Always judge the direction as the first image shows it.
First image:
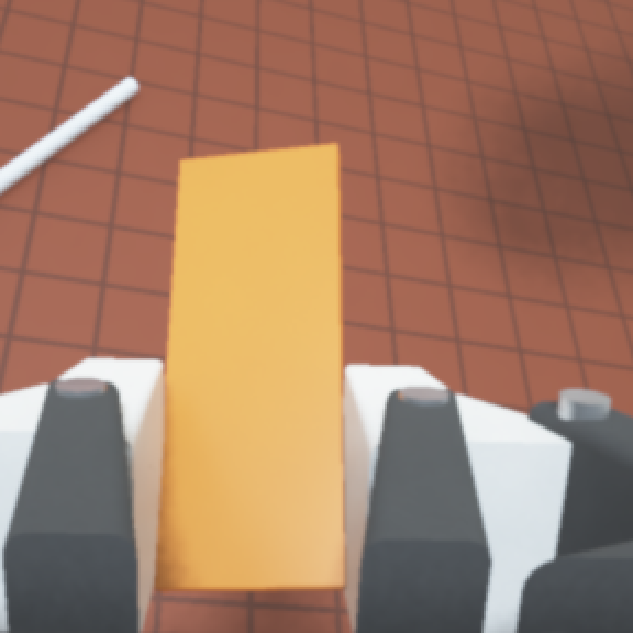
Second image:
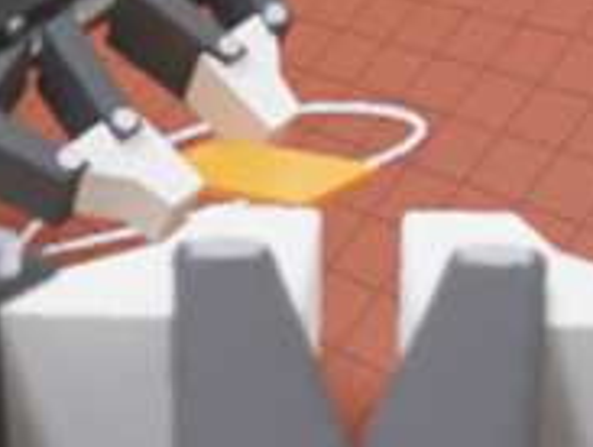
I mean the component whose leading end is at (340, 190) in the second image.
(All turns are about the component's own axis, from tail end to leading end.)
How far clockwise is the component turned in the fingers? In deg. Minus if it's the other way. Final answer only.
-12.9
